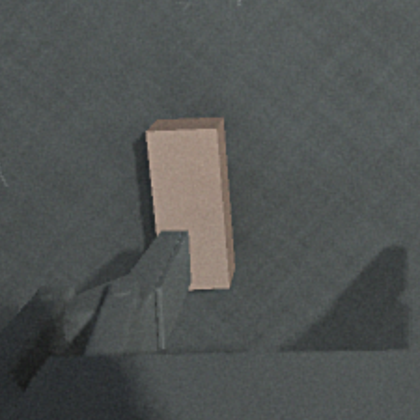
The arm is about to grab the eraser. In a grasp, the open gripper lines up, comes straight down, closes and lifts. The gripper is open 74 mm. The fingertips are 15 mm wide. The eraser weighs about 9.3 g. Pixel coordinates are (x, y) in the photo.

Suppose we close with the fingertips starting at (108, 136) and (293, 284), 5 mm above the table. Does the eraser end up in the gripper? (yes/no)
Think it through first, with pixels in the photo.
Way in: clear.
The fingers overlap it by 7 mm from their tips.
Width at the pads: 27 mm
Once gripped, the pads press on it head-on.
Weight: about 9.3 g
Center of mass: (193, 203), 1 mm horizontally from the middle of where it's gripped
The pads can hold that.
Answer: yes
